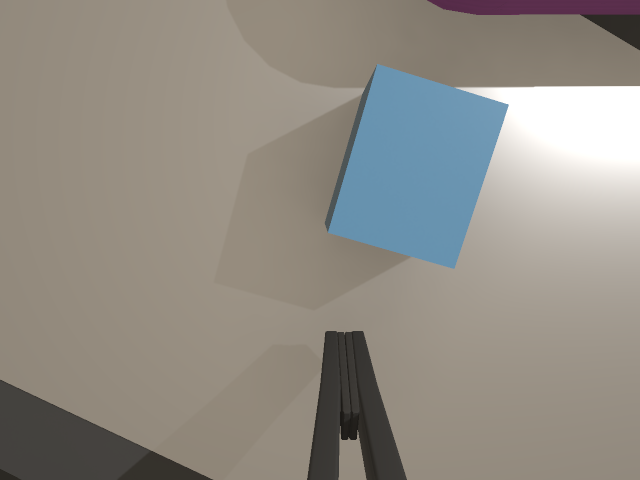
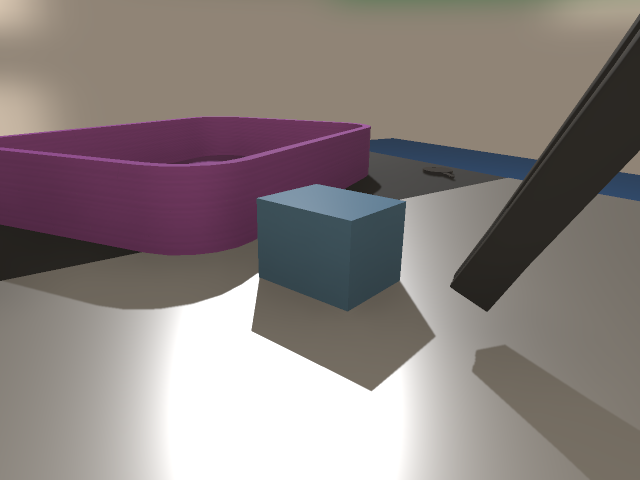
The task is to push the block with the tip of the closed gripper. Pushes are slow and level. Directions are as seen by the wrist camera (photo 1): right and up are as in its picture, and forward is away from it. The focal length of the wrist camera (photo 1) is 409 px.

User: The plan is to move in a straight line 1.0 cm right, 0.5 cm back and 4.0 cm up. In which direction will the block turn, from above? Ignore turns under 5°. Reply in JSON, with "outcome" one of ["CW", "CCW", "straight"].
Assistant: {"outcome": "straight"}
